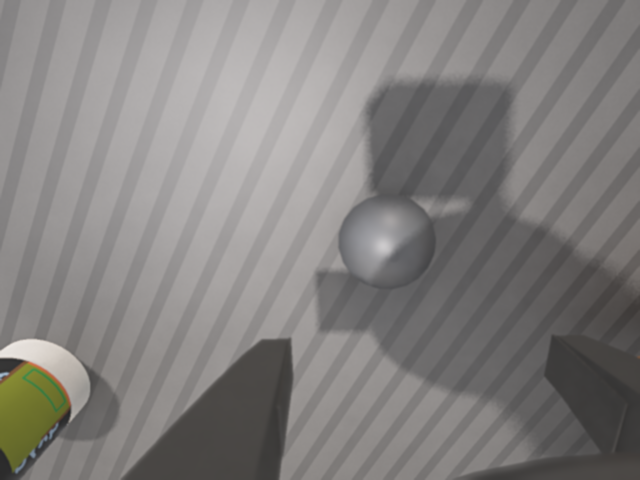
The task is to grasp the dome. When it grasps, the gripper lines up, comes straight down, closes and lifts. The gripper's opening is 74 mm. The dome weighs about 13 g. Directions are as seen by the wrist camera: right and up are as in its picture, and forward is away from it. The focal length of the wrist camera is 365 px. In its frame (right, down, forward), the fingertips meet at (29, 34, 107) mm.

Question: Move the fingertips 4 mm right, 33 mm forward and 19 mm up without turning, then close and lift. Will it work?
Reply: No.

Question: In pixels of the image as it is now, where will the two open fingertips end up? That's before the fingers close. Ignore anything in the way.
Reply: (310, 281) and (504, 278)
